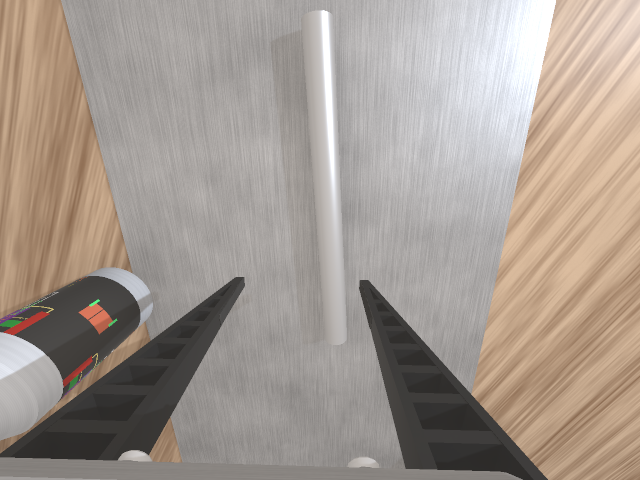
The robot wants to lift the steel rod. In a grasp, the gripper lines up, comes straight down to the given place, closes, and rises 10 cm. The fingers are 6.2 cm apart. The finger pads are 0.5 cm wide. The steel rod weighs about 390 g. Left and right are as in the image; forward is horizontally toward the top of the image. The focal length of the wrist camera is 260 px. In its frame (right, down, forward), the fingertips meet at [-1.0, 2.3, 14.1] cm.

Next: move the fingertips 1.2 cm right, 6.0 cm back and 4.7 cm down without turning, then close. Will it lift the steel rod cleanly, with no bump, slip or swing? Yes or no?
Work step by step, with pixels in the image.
Open fingertips: [283, 322] and [363, 324]
Their height above the table: 0.8 cm
Way in: clear.
The fingers overlap it by 0.9 cm from their tips.
Width at the pads: 1.7 cm
Once gripped, the pads press on it head-on.
Weight: about 390 g
Center of mass: [328, 207], 9.2 cm horizontally from the middle of where it's gripped
That's more twist than the pads can resist.
Answer: No

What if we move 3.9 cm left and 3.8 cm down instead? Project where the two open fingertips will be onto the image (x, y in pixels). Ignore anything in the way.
[204, 255] and [295, 257]

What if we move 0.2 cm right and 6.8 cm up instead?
[185, 388] and [397, 393]

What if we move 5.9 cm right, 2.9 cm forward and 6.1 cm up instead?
[381, 289] and [604, 294]

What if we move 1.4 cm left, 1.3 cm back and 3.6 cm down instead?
[240, 274] and [331, 276]

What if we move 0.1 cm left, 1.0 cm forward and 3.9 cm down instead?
[258, 241] and [350, 243]

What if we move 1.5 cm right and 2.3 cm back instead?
[275, 318] and [384, 321]

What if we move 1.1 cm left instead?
[225, 281] and [339, 284]

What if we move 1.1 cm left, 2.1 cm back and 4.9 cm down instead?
[251, 276] and [334, 278]
